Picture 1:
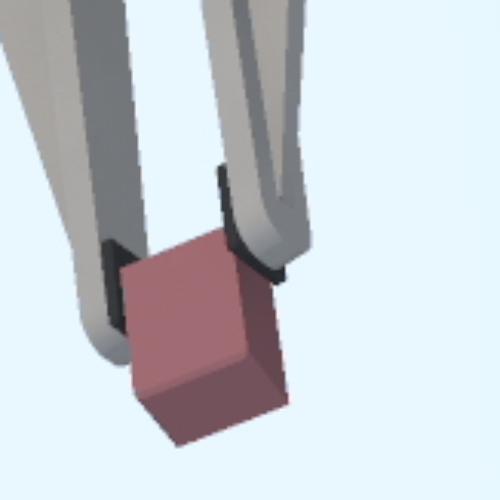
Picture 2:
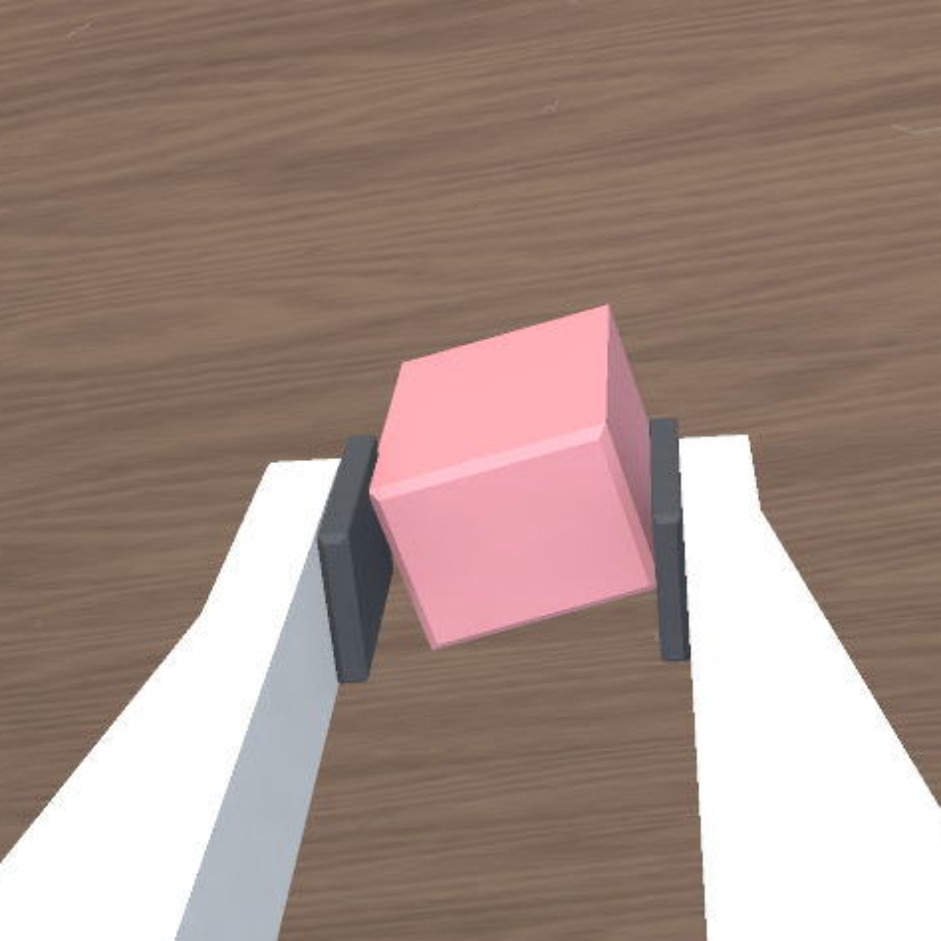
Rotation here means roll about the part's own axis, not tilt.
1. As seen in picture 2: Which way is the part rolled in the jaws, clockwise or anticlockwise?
anticlockwise

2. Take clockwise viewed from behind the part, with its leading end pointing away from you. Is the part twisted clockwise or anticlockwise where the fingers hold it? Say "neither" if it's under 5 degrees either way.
anticlockwise

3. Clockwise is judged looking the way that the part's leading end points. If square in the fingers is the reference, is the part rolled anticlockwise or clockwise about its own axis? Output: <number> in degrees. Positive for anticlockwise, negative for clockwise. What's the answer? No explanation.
13.5

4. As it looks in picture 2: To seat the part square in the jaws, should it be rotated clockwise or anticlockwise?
clockwise
